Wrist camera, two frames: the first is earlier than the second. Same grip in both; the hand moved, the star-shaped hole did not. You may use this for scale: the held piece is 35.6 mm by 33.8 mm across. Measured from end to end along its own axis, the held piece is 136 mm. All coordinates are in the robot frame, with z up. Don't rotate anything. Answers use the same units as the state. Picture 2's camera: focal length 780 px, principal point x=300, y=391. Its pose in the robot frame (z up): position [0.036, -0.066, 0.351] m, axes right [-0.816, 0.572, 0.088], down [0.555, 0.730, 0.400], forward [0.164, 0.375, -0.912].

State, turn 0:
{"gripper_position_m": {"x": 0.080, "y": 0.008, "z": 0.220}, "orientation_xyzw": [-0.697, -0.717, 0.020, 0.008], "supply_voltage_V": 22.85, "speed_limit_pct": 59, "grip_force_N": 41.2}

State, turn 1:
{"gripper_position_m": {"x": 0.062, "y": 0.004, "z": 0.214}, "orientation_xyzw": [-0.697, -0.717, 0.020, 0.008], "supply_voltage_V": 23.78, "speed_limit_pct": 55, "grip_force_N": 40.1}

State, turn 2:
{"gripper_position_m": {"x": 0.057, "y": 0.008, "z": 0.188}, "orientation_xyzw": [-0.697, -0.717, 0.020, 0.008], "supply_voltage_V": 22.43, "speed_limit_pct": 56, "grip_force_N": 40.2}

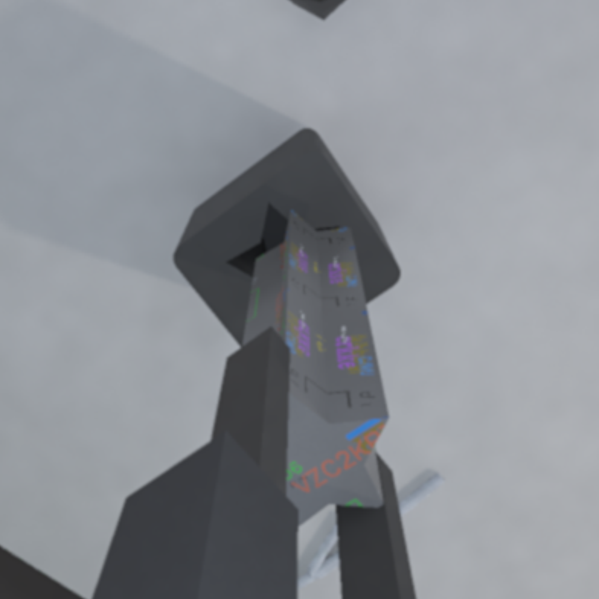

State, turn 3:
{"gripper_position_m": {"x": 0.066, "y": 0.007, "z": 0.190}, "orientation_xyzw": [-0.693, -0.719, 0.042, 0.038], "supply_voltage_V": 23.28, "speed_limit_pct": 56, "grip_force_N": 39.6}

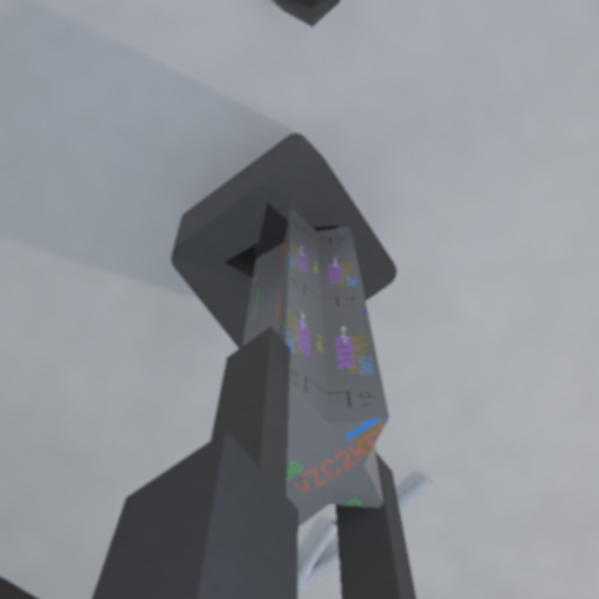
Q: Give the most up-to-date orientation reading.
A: [-0.693, -0.719, 0.042, 0.038]

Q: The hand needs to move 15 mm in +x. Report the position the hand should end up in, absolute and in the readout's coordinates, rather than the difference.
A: {"x": 0.081, "y": 0.007, "z": 0.190}
